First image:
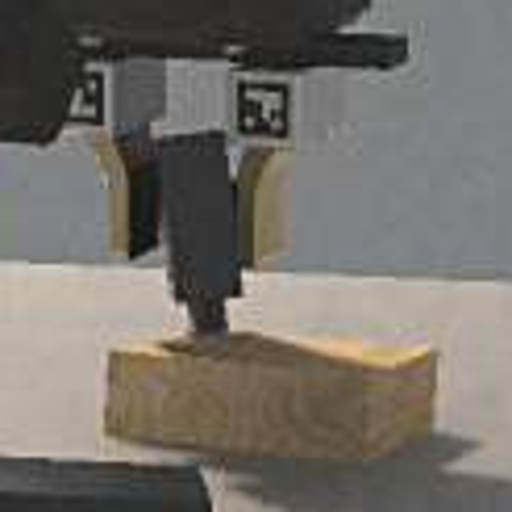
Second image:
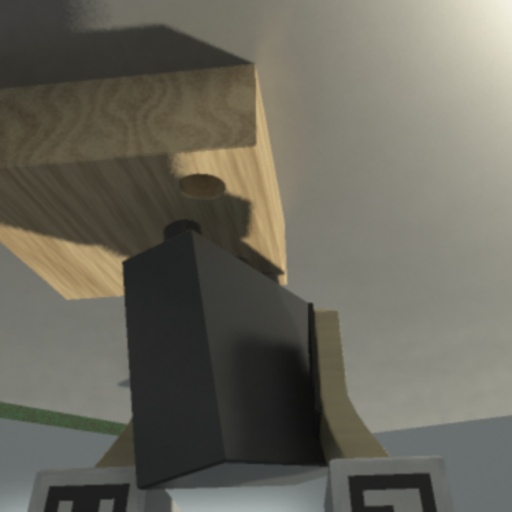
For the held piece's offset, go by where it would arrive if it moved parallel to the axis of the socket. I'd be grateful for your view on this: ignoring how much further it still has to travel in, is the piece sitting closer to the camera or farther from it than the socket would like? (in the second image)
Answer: farther
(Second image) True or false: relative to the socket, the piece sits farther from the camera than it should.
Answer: True
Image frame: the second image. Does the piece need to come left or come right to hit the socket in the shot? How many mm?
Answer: Left, 1.8 mm
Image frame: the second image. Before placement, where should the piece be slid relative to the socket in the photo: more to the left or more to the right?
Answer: It should be slid more to the left.
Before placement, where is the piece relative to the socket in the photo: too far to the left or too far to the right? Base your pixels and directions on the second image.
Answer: It's too far to the right.
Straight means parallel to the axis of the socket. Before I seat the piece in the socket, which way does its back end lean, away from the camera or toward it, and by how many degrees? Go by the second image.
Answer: Toward the camera, by 2 degrees.
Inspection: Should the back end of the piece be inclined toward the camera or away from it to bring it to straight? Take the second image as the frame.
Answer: The back end should be inclined 2° away from the camera.
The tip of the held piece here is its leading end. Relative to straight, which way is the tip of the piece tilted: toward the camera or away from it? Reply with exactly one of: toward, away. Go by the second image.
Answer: away
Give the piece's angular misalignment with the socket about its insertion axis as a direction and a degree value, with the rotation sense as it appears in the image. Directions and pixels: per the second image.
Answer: anticlockwise 21 deg
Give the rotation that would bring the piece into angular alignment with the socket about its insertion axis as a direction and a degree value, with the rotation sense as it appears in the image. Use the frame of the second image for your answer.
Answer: clockwise 21 deg
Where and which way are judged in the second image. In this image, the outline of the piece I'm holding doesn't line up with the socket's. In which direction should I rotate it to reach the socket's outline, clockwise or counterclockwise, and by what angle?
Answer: Clockwise, 21°.
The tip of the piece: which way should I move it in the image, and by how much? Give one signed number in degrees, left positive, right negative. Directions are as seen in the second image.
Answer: -10°
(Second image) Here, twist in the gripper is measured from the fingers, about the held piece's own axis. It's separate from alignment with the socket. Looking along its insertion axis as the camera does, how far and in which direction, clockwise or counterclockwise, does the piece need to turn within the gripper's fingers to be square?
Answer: It needs to turn 25° clockwise in the fingers.
